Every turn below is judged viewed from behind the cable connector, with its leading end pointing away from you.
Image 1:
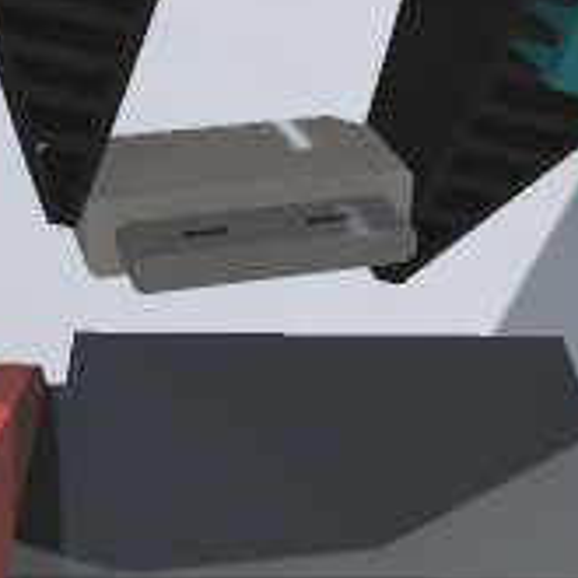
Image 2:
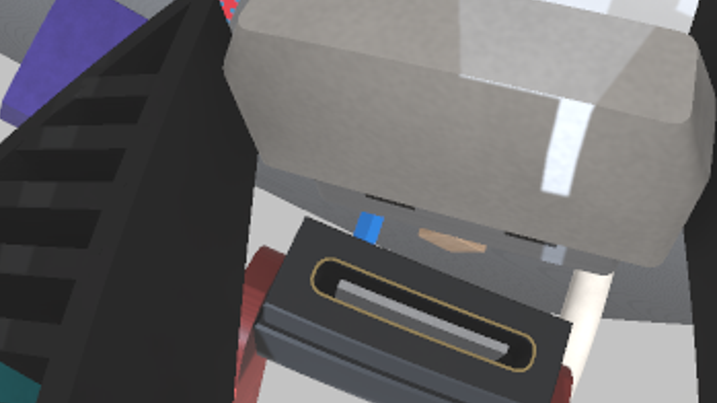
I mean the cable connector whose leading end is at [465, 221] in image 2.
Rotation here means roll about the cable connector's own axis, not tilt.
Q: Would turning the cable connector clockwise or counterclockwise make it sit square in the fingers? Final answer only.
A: Counterclockwise
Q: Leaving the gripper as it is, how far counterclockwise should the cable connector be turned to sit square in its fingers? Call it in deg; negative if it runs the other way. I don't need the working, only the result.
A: 18
